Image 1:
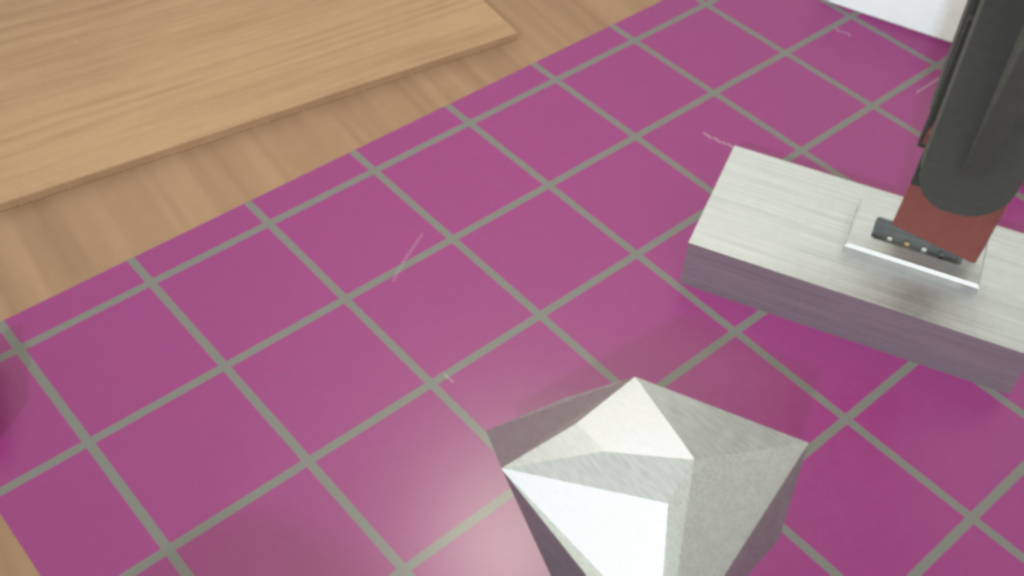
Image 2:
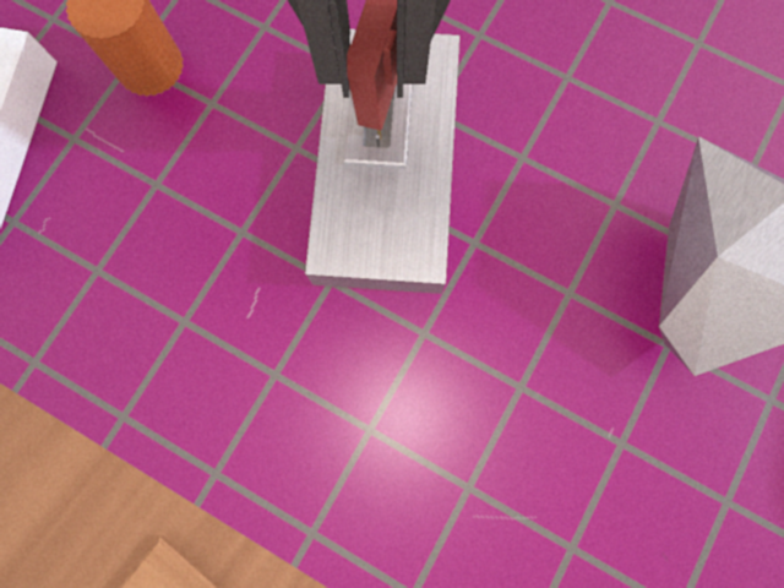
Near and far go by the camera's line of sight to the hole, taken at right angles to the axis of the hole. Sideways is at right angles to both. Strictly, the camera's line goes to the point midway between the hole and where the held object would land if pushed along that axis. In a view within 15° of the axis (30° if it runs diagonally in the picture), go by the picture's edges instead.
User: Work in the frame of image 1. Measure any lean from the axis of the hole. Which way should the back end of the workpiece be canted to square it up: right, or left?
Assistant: It should be canted left.
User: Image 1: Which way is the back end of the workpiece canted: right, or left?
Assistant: It's canted right.
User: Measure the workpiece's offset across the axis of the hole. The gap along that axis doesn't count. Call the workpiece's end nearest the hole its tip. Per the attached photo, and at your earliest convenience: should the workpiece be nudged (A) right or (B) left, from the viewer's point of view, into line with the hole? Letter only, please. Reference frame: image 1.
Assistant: B
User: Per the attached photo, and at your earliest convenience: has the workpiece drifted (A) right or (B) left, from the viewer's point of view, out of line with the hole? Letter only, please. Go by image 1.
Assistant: A
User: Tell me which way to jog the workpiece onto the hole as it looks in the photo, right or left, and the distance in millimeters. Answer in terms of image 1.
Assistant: Left, 3 millimeters
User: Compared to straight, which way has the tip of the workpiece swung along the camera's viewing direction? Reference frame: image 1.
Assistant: Toward the camera
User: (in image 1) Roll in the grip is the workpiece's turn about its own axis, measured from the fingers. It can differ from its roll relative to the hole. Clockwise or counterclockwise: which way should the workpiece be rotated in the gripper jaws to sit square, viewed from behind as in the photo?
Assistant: Counterclockwise
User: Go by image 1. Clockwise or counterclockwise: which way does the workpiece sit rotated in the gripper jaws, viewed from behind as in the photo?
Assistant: Clockwise
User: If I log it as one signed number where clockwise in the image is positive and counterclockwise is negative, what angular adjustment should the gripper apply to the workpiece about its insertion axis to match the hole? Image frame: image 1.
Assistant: -12°
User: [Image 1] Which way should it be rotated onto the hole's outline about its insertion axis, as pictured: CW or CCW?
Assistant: CCW
